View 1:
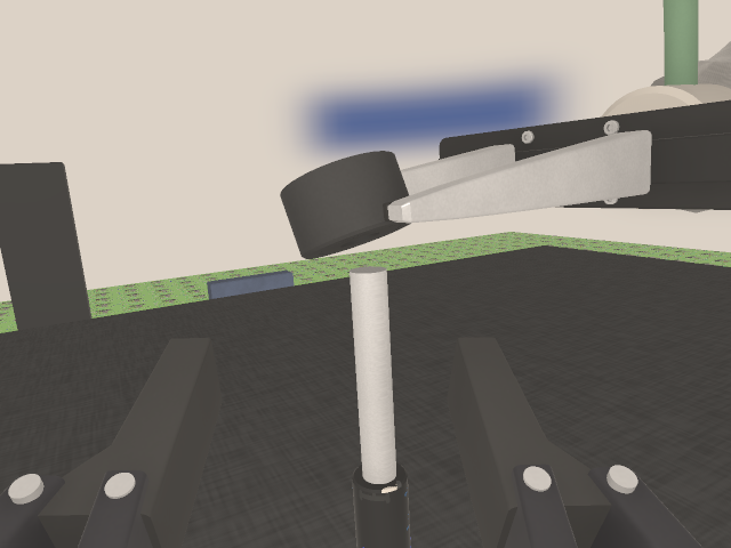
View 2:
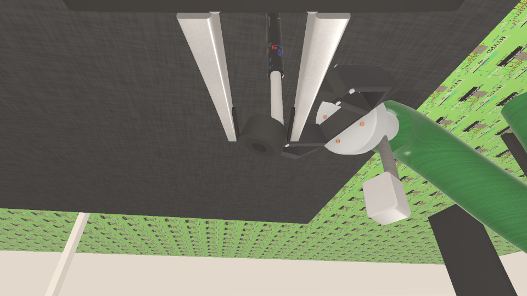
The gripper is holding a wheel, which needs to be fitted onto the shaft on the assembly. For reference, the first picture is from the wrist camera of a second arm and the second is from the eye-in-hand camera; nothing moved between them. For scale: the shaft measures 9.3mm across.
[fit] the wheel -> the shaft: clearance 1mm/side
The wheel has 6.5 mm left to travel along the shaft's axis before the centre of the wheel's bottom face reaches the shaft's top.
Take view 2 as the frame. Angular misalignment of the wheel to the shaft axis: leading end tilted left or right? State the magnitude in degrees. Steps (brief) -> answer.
Leading end at [267, 127]
10 mm back along its center line: [262, 138]
If it were straight, that would be at [267, 138]
The difference has a component of 4.7 px left
At about 1.39 px/mm, that's 4.7 / 1.39 = 3.4 mm
Its tail end leans asin(3.4 / 10) = 20° that way, so its leading end points right
Final answer: 20 degrees right
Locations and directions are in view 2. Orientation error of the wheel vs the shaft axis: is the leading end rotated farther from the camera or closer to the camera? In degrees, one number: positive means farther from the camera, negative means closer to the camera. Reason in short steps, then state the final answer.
Leading end at [267, 127]
10 mm back along its center line: [262, 138]
If it were straight, that would be at [267, 138]
The difference has a component of 0.6 px farther from the camera
At about 0.82 px/mm, that's 0.6 / 0.82 = 0.7 mm
Its tail end leans asin(0.7 / 10) = 4° that way, so its leading end points closer to the camera
Final answer: -4
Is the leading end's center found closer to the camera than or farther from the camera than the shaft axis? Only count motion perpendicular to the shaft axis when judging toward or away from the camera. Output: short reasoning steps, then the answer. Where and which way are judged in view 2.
View 2: leading end at [267, 127], shaft at [277, 124]
View 1: leading end at [360, 239], shaft at [368, 269]
Let g be the gap along the axis, d the offset away from view 2's camera, and s the offset to the right in view 2
s ≈ -7.7 mm
In view 2 it looks 2.2 mm out along the axis: 0.77 g + 0.63 d + 0.02 s = 2.2
In view 1 it looks 8.0 mm out along the axis: 0.98 g - 0.12 d - 0.14 s = 8.0
Solving: g = 6.5 mm, d = -4.3 mm
Final answer: Closer
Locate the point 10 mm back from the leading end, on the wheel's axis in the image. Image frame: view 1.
[347, 204]
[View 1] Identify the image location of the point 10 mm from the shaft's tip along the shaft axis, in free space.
[365, 229]
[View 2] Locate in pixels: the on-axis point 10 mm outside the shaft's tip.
[278, 134]
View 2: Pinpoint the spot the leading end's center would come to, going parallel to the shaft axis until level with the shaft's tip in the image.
[267, 121]
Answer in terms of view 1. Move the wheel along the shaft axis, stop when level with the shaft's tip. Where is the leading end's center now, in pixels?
[361, 264]
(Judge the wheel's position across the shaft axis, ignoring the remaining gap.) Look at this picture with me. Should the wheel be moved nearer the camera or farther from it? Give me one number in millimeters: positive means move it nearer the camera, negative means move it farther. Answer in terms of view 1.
+8.7 mm
